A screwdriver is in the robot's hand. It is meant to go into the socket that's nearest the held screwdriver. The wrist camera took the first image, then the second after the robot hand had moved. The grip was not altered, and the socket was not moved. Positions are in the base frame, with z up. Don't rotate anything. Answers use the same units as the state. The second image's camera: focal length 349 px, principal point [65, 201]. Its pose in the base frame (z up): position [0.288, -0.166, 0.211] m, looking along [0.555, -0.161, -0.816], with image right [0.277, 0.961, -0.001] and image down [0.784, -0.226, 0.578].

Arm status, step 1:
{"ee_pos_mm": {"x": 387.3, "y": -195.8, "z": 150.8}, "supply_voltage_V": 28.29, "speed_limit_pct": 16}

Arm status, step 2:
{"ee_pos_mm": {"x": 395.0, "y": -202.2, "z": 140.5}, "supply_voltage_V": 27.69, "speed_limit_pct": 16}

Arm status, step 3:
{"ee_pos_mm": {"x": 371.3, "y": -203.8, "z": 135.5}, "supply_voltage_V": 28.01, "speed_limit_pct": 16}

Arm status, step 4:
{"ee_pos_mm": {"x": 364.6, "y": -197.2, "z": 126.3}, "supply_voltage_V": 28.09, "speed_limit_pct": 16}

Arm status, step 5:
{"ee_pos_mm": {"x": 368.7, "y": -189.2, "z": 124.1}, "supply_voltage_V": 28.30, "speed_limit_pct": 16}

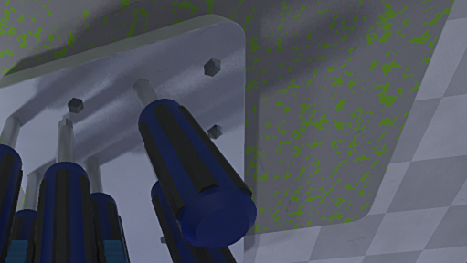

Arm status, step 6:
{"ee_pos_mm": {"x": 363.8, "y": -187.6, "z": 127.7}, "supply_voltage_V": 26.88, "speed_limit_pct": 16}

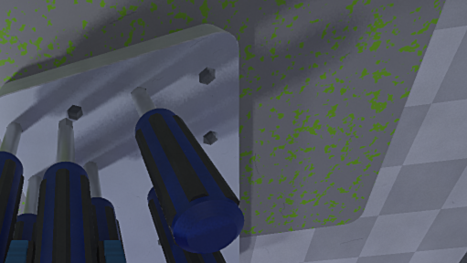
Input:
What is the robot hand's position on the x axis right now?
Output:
363.8

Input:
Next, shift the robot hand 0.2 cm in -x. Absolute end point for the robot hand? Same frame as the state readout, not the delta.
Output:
{"x": 361.8, "y": -187.6, "z": 127.7}

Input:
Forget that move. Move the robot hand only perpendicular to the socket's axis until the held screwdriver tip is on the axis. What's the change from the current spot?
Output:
{"x": -2.6, "y": 6.1, "z": 0.0}
